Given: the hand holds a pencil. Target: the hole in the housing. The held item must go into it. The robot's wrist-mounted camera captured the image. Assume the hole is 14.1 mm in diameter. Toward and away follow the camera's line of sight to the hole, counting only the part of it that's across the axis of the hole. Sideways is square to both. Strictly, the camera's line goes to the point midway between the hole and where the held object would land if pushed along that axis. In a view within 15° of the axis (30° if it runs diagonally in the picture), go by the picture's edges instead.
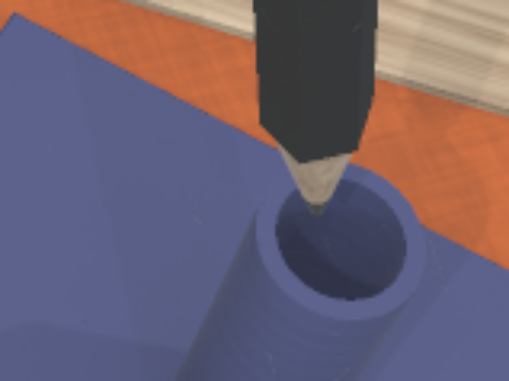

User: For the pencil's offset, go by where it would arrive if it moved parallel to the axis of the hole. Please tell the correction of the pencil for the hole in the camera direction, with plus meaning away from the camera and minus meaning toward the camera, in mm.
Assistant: +4.1 mm
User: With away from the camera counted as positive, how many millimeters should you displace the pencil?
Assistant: 4.1 mm
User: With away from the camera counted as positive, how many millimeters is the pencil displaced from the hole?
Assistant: -4.1 mm
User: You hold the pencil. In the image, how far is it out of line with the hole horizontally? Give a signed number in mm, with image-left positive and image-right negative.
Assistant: +3.4 mm
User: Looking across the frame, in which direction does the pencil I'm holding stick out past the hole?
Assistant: To the left.
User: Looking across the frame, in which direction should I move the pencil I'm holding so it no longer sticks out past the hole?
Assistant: To the right.
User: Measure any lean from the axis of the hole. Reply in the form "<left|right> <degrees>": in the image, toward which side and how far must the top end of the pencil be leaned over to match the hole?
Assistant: right 10
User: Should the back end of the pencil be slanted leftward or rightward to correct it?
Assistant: It should be slanted rightward.
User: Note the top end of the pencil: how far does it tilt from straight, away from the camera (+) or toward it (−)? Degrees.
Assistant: -14°
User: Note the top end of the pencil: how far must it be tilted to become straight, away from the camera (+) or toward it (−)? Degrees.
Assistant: 14°
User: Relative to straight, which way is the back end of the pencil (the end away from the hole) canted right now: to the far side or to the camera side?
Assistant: Camera side
